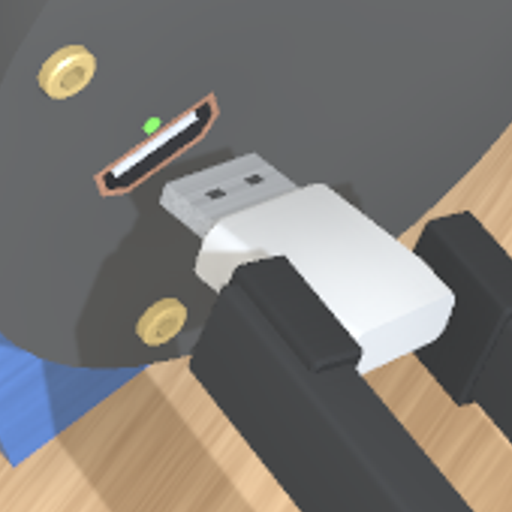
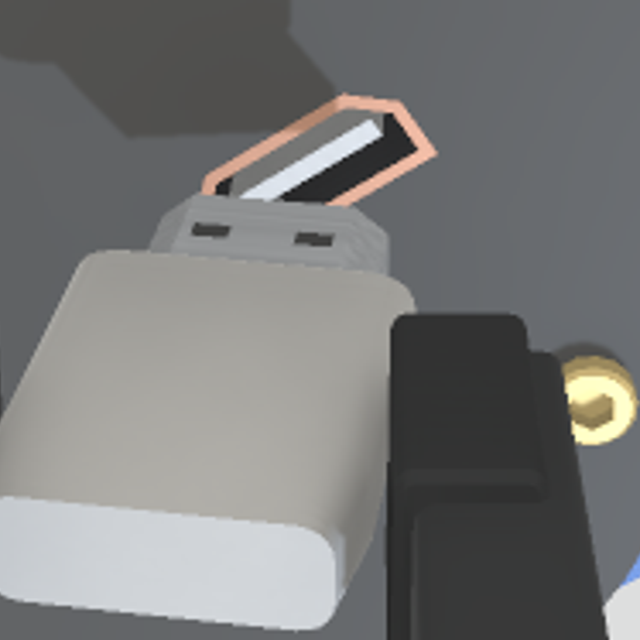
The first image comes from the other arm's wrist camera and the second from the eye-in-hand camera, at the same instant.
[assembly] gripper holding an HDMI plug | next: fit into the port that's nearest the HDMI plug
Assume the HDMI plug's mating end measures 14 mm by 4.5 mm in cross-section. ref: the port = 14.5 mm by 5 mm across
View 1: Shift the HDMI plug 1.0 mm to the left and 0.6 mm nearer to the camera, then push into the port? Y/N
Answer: No. Tilt the HDMI plug's back end 7 degrees to the left, pivoting on its tip. Roll it 35 degrees anticlockwise, as seen from its back end. Then make that move, and guide it straight in.
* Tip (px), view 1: x=203, y=182
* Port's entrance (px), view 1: x=159, y=149
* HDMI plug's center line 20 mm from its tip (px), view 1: x=327, y=280
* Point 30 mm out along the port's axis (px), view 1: x=317, y=318
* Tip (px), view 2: x=276, y=229
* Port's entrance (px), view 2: x=303, y=175
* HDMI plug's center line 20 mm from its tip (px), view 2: x=205, y=426
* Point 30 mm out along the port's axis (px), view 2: x=260, y=434
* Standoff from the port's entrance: 6.9 mm
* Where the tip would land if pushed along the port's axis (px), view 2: x=285, y=179
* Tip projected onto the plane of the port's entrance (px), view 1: x=168, y=145
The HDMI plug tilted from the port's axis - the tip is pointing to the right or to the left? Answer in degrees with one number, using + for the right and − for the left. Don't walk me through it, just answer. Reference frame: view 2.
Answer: +5
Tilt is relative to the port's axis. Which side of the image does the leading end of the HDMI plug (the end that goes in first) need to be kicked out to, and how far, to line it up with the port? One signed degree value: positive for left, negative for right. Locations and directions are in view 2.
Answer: 5°
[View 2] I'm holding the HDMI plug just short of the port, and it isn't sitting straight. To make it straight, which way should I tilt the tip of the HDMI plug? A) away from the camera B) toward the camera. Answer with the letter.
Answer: A
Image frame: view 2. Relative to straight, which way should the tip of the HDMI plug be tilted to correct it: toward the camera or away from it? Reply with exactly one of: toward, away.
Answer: away
